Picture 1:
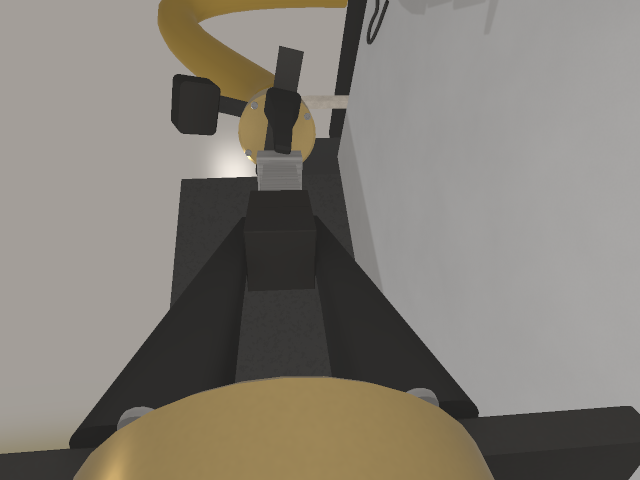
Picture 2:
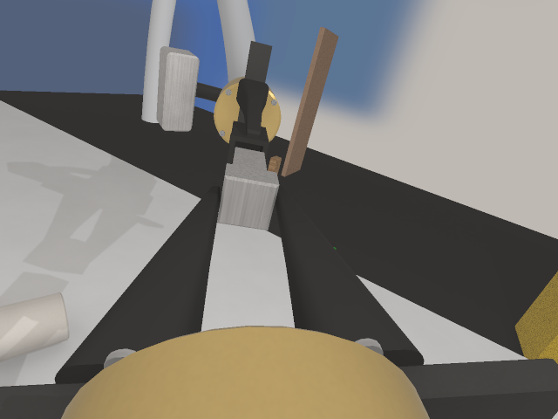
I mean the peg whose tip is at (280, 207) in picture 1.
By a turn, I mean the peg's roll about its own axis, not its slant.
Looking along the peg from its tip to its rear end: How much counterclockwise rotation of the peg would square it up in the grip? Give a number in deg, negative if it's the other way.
-11
